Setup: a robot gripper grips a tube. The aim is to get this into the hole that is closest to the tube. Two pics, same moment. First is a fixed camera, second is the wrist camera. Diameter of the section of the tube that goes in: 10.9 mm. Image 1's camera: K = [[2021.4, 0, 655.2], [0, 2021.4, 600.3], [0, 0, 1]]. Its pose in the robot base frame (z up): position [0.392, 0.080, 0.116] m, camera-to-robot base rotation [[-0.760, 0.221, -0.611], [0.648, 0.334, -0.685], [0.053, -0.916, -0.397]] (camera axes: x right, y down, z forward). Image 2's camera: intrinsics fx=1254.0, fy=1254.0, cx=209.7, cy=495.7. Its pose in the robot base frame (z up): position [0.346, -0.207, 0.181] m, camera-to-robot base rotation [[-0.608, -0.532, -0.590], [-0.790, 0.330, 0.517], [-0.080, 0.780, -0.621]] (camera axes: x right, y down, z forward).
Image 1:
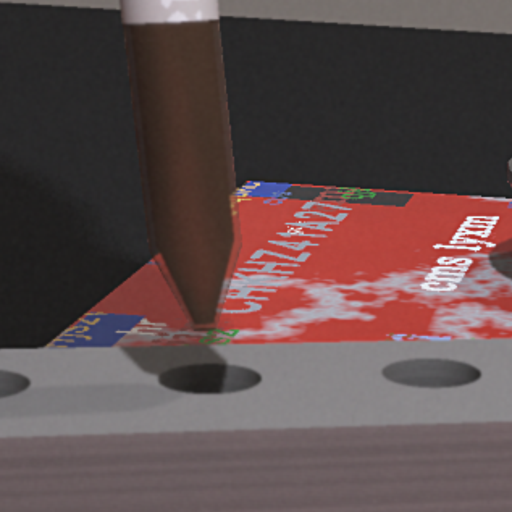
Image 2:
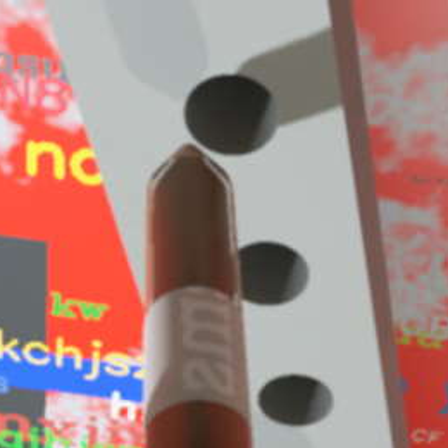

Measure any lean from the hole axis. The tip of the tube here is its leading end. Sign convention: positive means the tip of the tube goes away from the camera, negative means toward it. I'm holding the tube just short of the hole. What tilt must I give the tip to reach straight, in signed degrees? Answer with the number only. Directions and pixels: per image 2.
-6
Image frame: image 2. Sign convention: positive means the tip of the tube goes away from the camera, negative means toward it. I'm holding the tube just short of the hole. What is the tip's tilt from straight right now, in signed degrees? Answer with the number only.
6
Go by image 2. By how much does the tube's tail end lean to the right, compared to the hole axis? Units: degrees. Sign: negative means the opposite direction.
6
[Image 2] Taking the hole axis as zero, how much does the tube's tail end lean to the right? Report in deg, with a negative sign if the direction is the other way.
6
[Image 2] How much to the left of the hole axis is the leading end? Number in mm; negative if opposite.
4.9
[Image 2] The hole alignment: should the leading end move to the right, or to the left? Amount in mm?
4.9 mm right
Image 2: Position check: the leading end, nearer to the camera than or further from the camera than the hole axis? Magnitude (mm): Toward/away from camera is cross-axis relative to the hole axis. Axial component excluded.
1.0 mm further
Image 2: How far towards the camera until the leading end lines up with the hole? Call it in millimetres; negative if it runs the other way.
1.0
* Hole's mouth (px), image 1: (210, 378)
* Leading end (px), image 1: (204, 329)
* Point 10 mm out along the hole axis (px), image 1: (207, 300)
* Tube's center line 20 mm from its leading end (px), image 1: (186, 162)
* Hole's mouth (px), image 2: (231, 116)
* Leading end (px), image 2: (188, 152)
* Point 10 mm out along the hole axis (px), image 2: (225, 162)
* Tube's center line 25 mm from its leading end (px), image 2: (192, 267)
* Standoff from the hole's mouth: 7.8 mm
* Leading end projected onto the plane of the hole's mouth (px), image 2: (194, 116)
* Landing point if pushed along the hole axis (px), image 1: (207, 390)
